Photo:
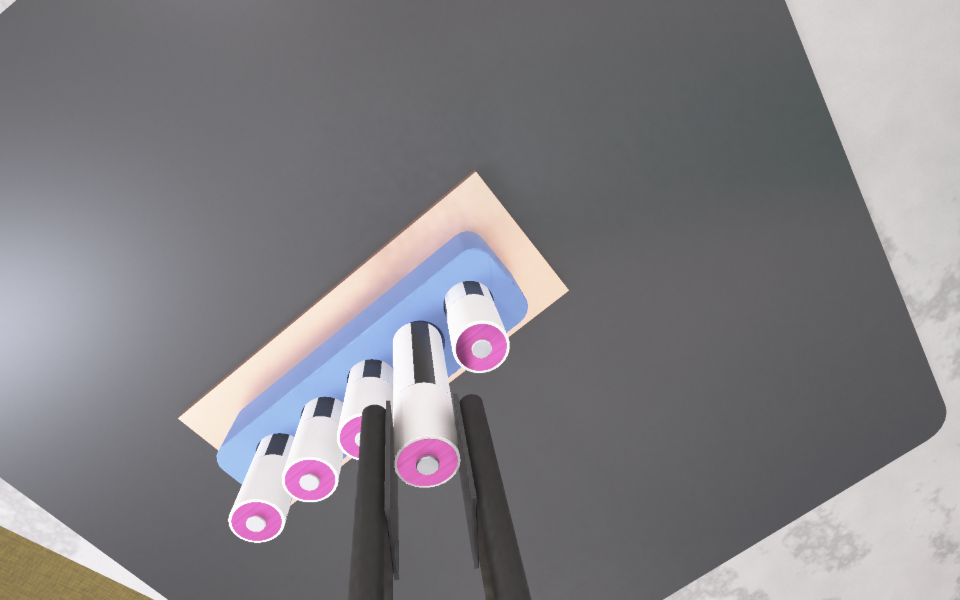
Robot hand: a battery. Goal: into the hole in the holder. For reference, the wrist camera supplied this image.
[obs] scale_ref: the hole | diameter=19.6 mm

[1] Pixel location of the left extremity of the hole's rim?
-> [394, 345]
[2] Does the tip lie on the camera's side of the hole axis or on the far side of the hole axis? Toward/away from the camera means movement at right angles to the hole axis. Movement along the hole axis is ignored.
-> Camera's side
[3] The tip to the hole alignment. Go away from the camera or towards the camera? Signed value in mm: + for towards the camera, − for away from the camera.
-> -3.0
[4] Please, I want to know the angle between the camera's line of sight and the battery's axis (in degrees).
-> 30
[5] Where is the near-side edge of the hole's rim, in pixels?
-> [418, 320]
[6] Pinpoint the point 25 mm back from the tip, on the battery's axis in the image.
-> [420, 380]
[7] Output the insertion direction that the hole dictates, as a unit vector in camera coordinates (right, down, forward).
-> [-0.12, -0.34, 0.93]
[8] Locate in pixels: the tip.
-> [417, 342]
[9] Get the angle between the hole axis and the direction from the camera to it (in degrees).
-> 25
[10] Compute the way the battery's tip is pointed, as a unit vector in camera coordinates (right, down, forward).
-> [-0.14, -0.43, 0.89]
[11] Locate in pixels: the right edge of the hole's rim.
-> [445, 342]
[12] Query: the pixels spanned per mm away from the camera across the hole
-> 2.4
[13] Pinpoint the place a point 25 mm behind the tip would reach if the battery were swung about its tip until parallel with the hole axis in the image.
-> [418, 373]
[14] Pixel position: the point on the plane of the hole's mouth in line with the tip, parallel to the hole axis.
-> [417, 337]
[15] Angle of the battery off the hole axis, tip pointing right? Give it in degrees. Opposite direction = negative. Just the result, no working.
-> -1
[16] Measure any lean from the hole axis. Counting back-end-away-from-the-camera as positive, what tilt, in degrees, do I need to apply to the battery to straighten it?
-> -6 degrees
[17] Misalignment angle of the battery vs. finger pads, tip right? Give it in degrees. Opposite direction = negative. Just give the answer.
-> 0
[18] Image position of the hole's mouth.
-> [419, 343]
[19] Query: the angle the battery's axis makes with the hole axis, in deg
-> 6
